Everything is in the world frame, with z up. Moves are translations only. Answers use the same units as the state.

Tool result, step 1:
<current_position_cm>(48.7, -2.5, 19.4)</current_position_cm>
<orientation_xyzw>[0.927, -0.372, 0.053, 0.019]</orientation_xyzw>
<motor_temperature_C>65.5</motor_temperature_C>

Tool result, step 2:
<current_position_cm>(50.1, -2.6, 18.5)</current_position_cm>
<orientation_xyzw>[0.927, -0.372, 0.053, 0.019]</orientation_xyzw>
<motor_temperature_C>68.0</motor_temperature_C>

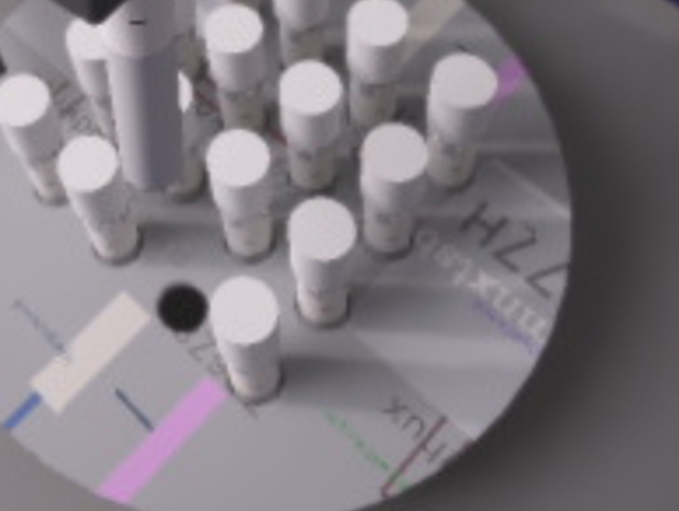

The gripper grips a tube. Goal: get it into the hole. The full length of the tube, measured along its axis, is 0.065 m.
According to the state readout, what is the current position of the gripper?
(50.1, -2.6, 18.5)
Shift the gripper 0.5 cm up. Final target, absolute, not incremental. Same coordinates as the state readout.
(50.1, -2.6, 19.0)
